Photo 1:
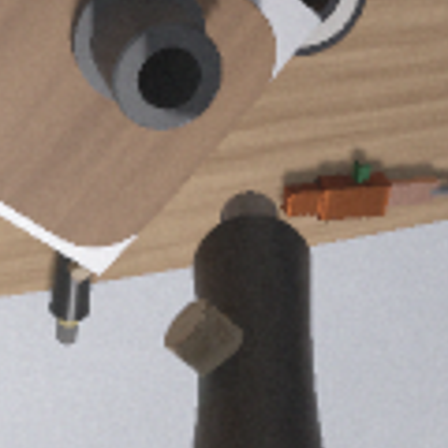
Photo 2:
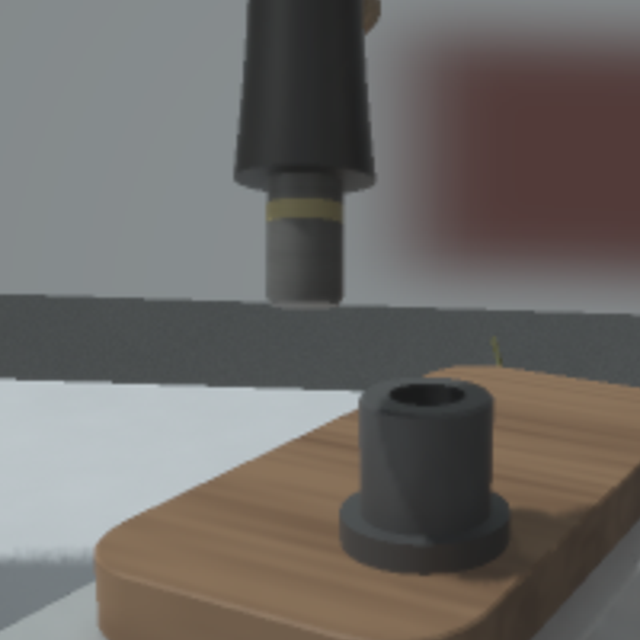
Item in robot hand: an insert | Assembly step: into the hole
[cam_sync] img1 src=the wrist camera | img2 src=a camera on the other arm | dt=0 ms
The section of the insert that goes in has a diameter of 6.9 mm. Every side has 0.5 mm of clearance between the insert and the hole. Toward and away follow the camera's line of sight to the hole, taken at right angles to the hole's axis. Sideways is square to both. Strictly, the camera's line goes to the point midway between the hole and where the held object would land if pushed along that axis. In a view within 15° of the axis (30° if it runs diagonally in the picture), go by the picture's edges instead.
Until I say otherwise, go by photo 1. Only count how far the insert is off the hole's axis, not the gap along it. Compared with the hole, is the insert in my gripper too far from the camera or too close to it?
It's too far from the camera.
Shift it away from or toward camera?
Toward
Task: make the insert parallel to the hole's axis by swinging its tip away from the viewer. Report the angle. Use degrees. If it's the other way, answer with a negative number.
-12
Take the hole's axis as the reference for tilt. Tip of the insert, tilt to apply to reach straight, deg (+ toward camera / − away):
12°
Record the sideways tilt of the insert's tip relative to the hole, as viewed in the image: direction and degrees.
Right, 14°
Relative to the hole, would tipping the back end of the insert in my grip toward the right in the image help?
Yes
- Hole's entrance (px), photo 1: [169, 78]
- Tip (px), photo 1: [249, 215]
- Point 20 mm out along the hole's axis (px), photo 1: [225, 157]
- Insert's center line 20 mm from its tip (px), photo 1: [254, 315]
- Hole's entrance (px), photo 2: [427, 394]
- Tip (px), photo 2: [304, 305]
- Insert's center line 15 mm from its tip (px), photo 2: [305, 142]
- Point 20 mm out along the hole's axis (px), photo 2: [429, 197]
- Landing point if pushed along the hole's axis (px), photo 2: [306, 422]
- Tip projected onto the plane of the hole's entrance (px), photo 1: [219, 169]
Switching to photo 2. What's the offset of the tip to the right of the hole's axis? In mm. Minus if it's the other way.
-12
